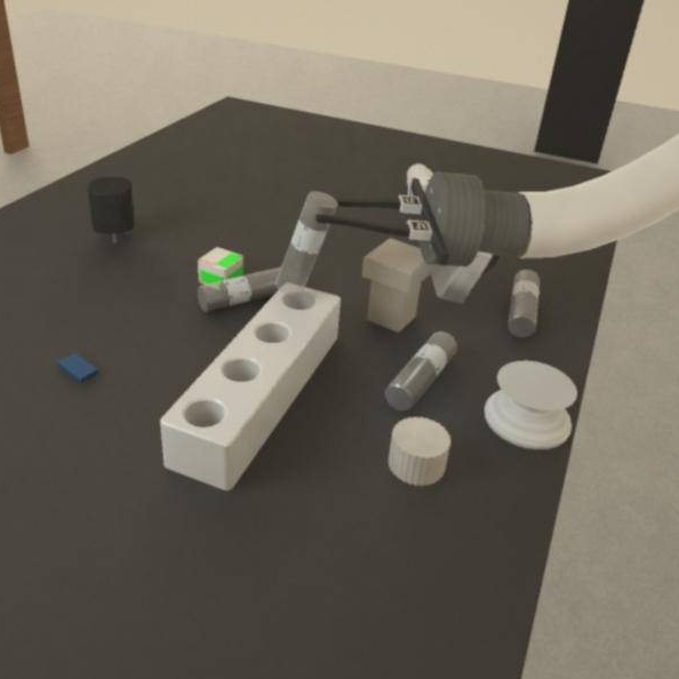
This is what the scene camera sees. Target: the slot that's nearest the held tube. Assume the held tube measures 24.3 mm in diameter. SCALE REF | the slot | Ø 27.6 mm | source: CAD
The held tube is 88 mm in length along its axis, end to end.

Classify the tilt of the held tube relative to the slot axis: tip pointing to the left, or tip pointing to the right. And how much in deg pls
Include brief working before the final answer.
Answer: Tip at (288, 288)
50 mm back along its center line: (307, 239)
If it were straight, that would be at (290, 235)
The difference has a component of 16.9 px to the right
At about 1.23 px/mm, that's 16.9 / 1.23 = 13.7 mm
Its tail end leans asin(13.7 / 50) = 16° that way, so its tip points to the left
=> 16° left
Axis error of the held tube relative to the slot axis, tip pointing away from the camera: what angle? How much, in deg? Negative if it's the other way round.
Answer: +2
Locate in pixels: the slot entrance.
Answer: (299, 299)
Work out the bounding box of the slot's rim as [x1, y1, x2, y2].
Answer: [283, 291, 315, 308]
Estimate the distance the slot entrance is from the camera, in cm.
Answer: 60.8 cm
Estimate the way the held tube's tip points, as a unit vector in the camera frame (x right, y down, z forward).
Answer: [-0.32, 0.78, 0.54]
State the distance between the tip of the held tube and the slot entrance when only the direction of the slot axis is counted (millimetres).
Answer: 9.1
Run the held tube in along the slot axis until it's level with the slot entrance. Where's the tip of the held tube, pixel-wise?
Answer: (288, 297)
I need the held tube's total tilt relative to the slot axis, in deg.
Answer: 16
